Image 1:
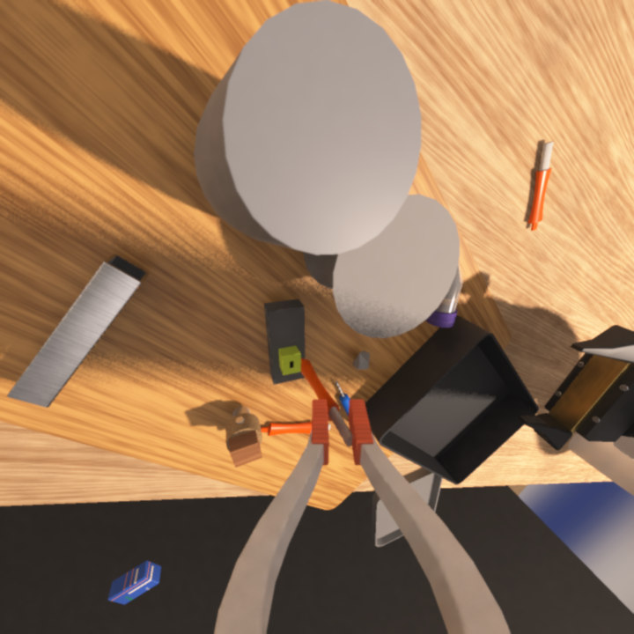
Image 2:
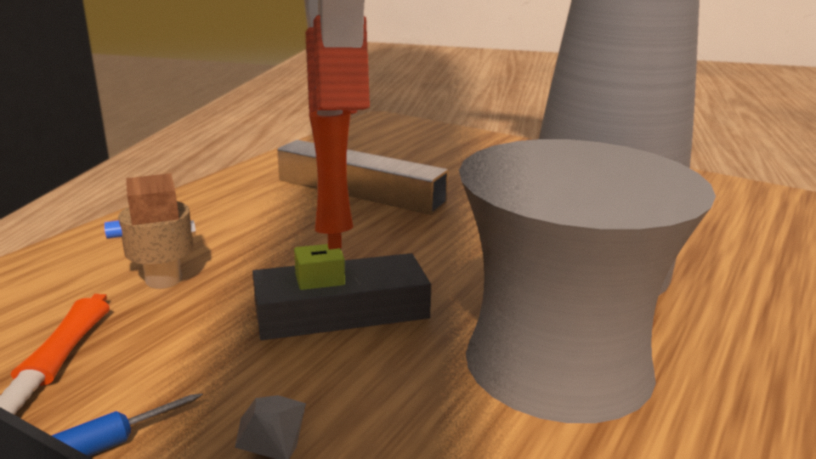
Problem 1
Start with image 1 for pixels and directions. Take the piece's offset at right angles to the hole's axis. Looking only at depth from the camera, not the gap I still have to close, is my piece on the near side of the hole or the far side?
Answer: It's on the near side.
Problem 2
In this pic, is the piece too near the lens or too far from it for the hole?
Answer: Too near
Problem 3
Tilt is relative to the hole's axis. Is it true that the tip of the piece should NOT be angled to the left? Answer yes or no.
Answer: yes
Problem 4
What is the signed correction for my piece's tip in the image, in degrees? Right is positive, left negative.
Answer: 2.8°
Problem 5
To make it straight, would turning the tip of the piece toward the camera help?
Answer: No
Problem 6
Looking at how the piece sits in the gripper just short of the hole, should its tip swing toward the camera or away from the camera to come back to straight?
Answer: Its tip should swing 2.0° away from the camera.
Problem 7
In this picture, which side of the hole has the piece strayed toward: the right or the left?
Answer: It has strayed toward the right.
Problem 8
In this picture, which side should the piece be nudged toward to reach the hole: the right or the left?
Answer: It should be nudged toward the left.
